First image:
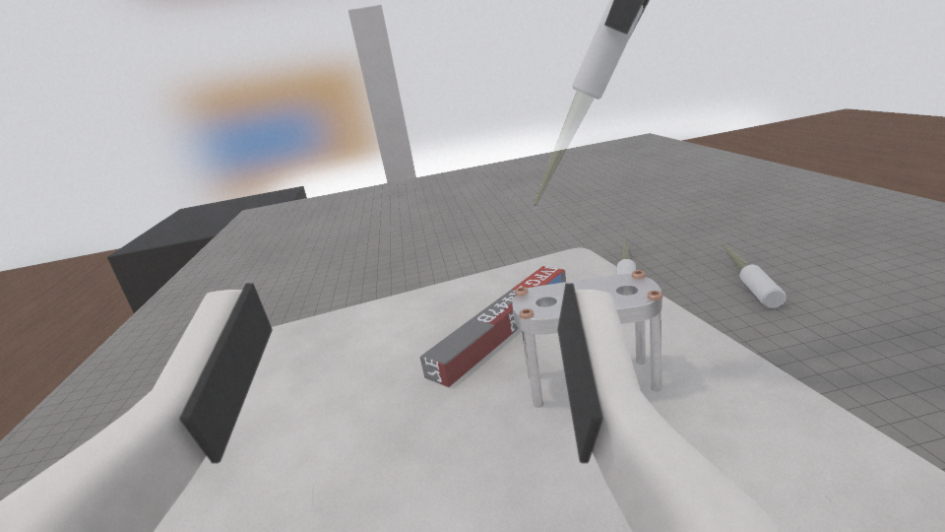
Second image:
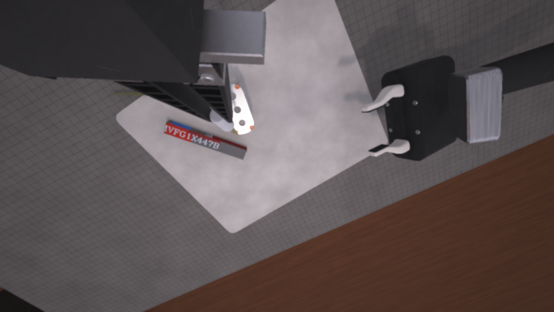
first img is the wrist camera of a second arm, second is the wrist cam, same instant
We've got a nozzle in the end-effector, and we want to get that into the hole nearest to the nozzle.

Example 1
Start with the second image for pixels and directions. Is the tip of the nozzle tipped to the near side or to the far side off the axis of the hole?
far side

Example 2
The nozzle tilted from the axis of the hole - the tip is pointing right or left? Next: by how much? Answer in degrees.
right, 11°

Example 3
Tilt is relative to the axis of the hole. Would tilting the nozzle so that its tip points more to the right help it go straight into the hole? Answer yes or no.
no

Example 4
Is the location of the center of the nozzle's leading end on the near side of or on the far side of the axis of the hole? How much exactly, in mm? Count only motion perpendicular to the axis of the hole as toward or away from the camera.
far side, 1.8 mm

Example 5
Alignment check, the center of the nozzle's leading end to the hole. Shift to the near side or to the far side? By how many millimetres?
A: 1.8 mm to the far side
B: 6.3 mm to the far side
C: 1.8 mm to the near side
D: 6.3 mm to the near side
C

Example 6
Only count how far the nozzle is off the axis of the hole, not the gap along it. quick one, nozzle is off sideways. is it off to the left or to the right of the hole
to the left

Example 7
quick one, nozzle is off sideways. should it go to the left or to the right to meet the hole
to the right
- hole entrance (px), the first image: [546, 302]
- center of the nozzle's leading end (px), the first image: [534, 205]
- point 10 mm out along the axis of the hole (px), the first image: [544, 282]
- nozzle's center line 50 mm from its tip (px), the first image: [585, 93]
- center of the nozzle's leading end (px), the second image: [237, 134]
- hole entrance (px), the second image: [242, 122]
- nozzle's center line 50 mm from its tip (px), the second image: [227, 125]
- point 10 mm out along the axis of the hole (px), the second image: [242, 124]
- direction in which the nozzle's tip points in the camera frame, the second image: [0.01, 0.08, 1.00]
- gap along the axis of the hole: 45.7 mm
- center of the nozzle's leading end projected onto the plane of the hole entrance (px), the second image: [239, 123]
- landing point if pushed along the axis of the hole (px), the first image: [545, 297]
